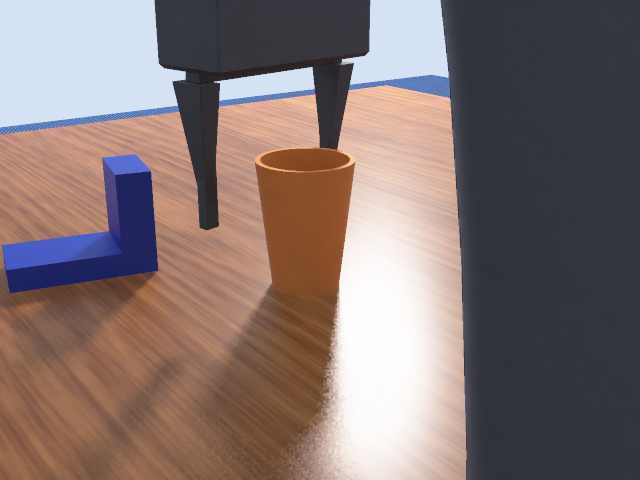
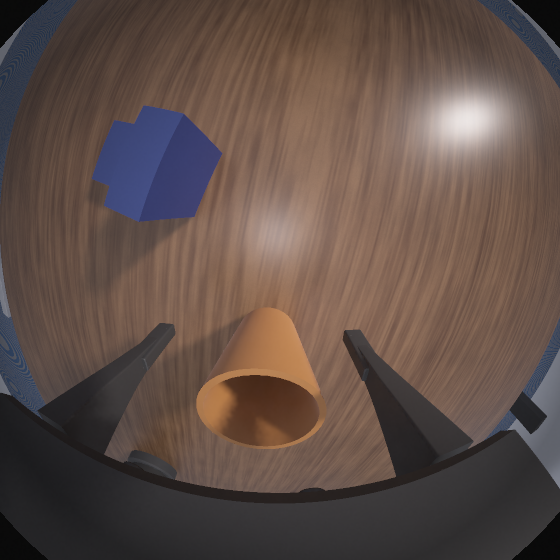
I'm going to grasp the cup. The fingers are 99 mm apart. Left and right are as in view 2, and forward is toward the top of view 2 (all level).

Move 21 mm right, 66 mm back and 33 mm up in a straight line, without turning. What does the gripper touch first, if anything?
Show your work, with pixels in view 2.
Path of the gripper's tip: (256, 334) to (293, 449)
Height above the table: 48 mm to 82 mm
Nothing is in the way.
Answer: Nothing
